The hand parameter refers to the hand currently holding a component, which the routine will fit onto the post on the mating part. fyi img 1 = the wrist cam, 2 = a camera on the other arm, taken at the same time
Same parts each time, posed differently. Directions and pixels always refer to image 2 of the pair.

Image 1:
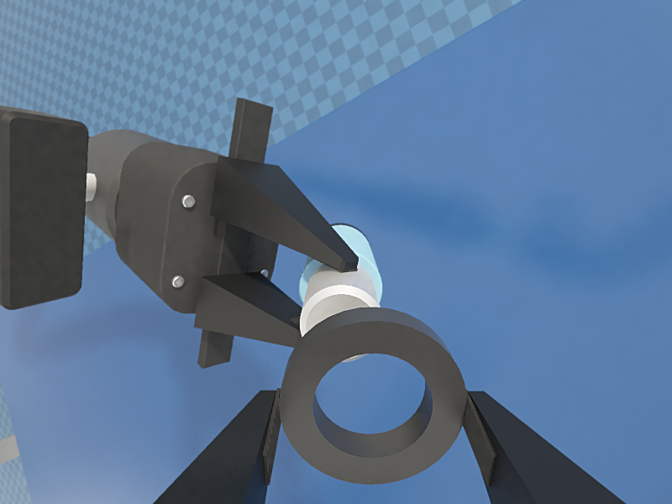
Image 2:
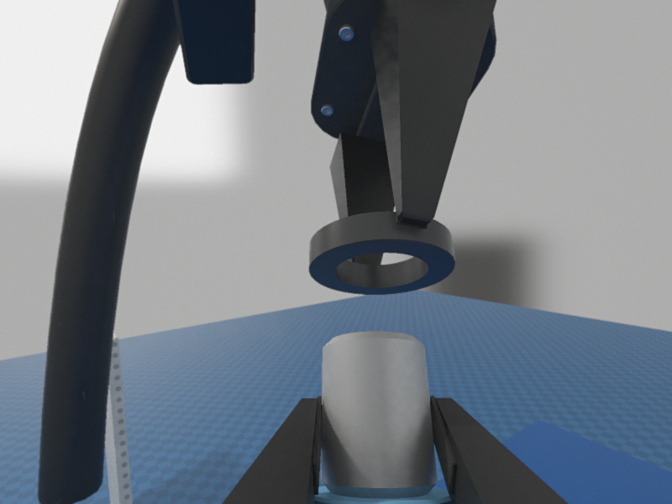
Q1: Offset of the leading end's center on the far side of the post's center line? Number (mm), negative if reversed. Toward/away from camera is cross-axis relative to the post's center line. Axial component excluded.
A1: 8
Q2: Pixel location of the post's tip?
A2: (372, 341)
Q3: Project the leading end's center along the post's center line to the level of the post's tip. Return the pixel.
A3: (385, 347)
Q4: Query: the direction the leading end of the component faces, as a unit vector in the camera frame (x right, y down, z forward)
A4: [0.00, 0.91, -0.42]

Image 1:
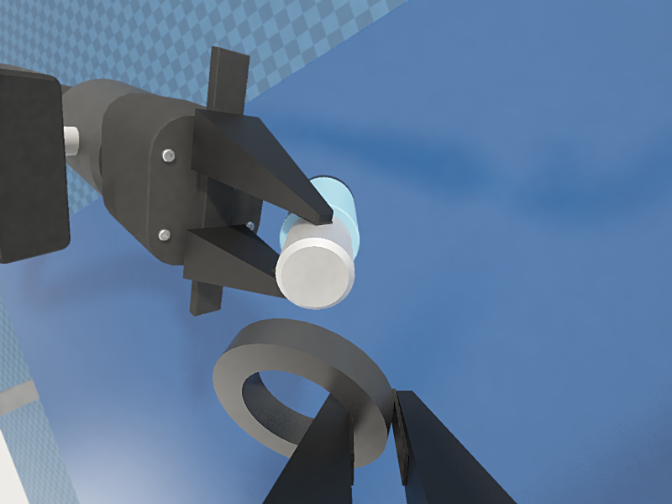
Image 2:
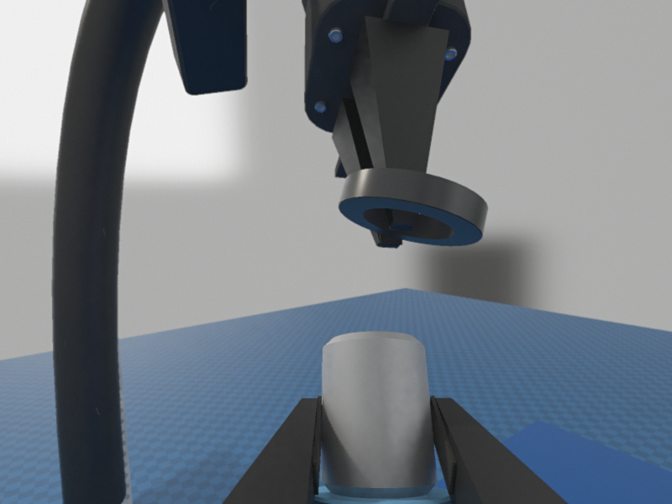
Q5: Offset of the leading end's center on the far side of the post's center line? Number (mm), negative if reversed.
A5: 4
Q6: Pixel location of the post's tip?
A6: (372, 341)
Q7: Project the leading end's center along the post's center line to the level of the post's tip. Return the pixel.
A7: (417, 343)
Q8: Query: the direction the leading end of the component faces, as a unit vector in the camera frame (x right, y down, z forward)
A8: [-0.25, 0.96, -0.15]

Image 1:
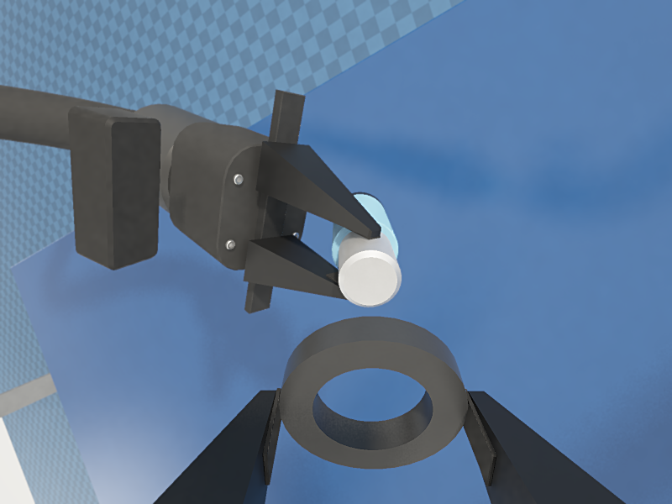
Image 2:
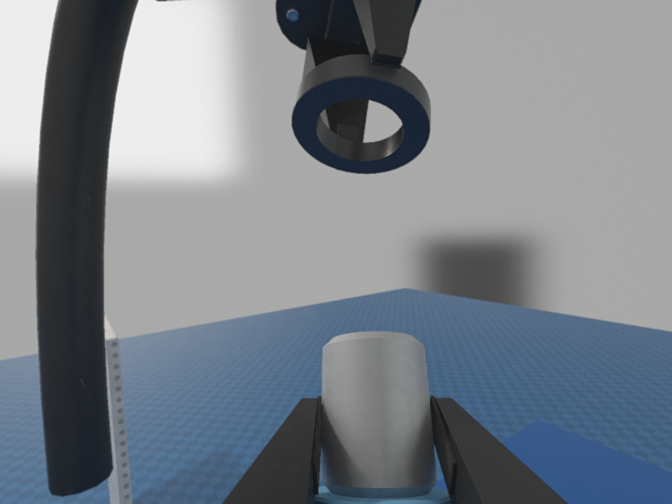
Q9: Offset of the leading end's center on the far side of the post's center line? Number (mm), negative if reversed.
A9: -5
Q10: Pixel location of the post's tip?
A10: (372, 341)
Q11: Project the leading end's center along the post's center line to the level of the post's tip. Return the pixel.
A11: (366, 336)
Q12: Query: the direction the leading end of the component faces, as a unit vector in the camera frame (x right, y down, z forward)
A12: [-0.12, 0.90, -0.41]

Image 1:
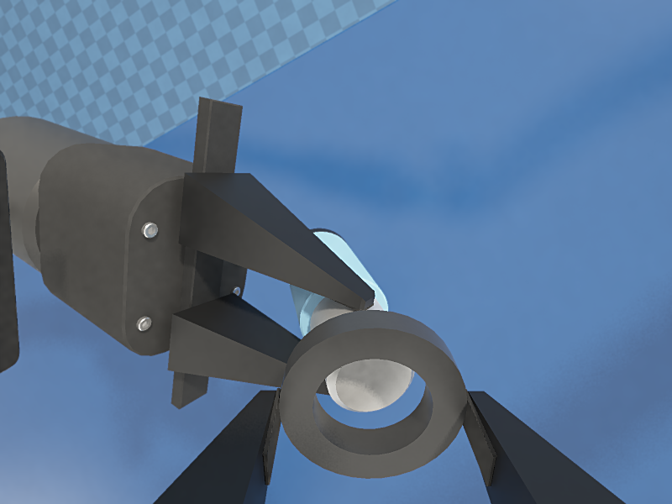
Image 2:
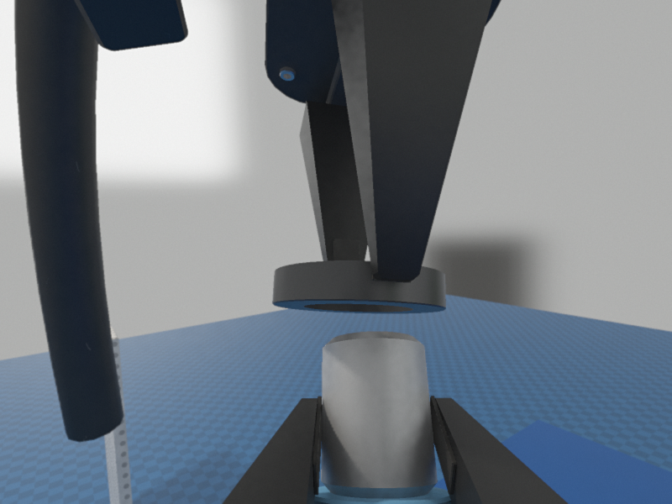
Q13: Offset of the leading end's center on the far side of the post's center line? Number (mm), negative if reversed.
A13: -5
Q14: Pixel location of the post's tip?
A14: (372, 341)
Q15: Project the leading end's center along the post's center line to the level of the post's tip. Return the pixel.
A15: (358, 337)
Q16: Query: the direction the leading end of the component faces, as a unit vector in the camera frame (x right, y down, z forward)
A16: [-0.03, 0.98, -0.21]

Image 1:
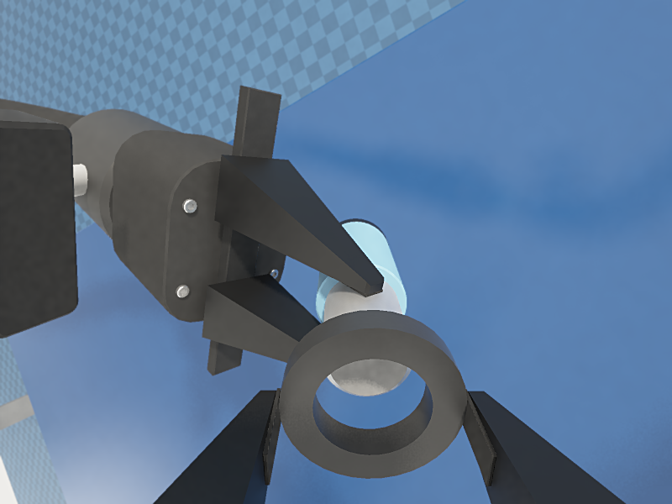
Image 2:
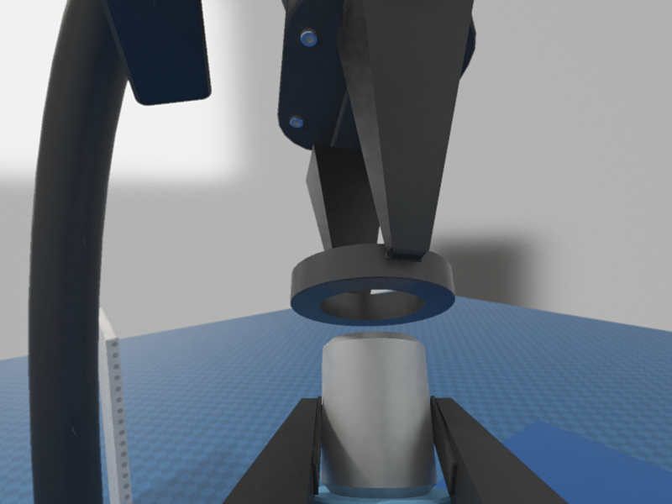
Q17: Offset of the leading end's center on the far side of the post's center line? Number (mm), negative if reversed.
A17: 0
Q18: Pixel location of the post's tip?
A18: (372, 341)
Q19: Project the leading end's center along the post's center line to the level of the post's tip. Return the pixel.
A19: (373, 341)
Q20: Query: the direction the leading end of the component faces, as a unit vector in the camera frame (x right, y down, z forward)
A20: [0.00, 0.91, -0.42]

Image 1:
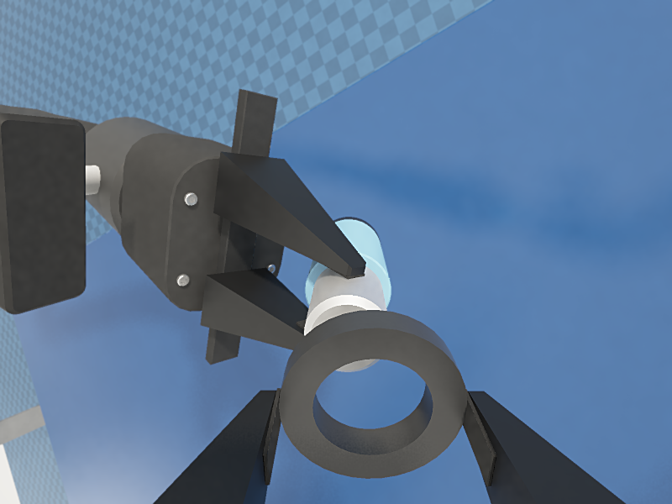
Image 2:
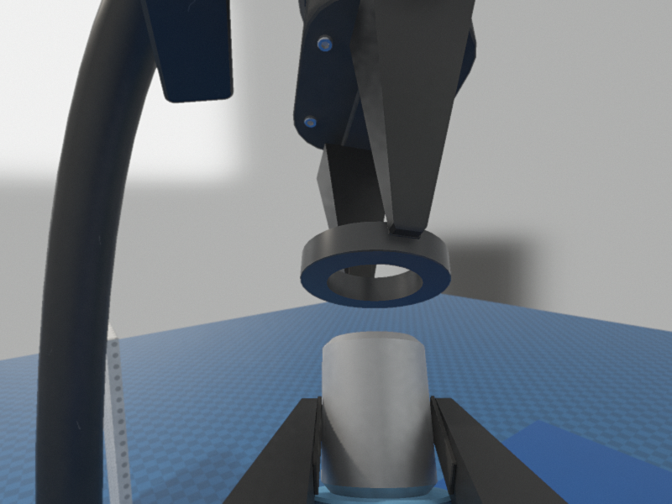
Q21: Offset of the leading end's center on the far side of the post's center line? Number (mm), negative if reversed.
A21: 6
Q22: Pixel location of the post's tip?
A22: (372, 341)
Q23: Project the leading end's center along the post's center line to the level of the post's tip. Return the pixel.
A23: (377, 346)
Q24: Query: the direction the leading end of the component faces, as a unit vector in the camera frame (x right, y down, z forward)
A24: [-0.03, 0.89, -0.45]
